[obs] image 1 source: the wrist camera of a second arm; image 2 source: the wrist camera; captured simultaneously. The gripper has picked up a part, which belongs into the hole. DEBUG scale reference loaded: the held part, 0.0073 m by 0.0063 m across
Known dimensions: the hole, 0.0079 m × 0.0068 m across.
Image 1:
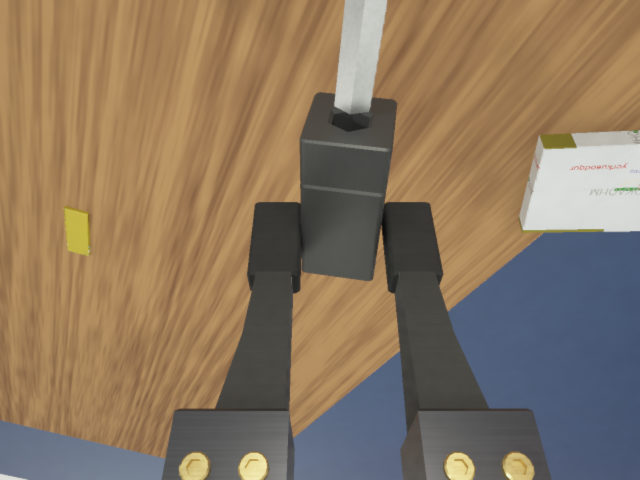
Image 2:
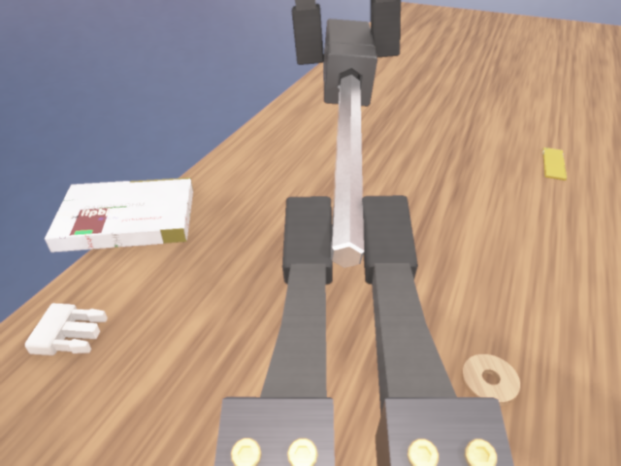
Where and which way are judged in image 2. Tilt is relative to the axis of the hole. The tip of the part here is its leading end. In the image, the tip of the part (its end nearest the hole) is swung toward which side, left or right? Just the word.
right
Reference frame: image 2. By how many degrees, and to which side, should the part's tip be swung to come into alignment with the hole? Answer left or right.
3 degrees, left
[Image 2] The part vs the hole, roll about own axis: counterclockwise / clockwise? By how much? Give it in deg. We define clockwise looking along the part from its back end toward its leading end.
clockwise, 2°
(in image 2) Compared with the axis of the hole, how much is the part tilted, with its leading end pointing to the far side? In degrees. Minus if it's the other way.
1
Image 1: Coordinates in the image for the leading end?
(352, 106)
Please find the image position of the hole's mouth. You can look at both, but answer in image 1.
(351, 118)
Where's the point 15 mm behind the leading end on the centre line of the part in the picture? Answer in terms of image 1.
(363, 22)
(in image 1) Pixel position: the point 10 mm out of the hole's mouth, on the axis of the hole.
(354, 66)
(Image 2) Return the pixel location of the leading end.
(349, 84)
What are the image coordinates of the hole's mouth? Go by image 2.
(349, 81)
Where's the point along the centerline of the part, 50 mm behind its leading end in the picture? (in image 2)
(348, 167)
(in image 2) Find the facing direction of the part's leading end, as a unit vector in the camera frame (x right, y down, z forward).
[0.07, -0.66, 0.75]
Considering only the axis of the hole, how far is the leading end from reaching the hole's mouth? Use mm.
2.5 mm
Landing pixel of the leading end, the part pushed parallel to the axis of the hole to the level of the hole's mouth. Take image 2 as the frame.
(349, 81)
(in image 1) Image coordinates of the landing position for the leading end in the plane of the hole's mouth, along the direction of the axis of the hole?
(351, 118)
